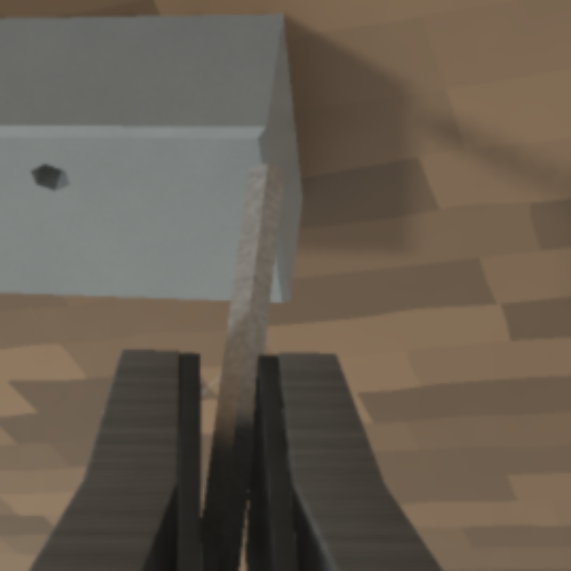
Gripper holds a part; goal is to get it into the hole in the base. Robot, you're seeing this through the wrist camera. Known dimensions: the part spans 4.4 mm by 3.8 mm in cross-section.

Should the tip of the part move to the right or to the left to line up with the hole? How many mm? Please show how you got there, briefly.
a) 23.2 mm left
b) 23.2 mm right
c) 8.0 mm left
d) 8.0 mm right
Tip at (266, 175), hole at (50, 177)
Gap along the axis ≈ 2.4 mm
Pushed straight in, it lands at (268, 158)
Its miss has a component of 209.6 px to the right
Scale that way ≈ 9.02 px/mm
Offset = 209.6 / 9.02 = 23.2 mm
Answer: a
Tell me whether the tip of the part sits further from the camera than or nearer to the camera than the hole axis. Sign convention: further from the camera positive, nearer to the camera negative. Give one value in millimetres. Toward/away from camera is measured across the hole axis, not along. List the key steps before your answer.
Tip at (266, 175), hole at (50, 177)
Gap along the axis ≈ 2.4 mm
Pushed straight in, it lands at (268, 158)
Its miss has a component of 65.5 px nearer to the camera
Scale that way ≈ 5.8 px/mm
Offset = 65.5 / 5.8 = 11.3 mm
Answer: -11.3
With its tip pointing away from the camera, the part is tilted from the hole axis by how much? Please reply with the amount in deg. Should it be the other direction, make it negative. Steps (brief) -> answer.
If it were straight, the part would be seen about 50° from end-on
It's seen about 48° from end-on
Its rear end leans 50 - 48 = 2° nearer to the camera, so its tip points further from the camera
Answer: 2
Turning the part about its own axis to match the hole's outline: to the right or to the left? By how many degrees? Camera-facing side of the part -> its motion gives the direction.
10° left
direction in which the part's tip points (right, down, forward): [0.13, -0.84, 0.53]
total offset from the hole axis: 25.8 mm
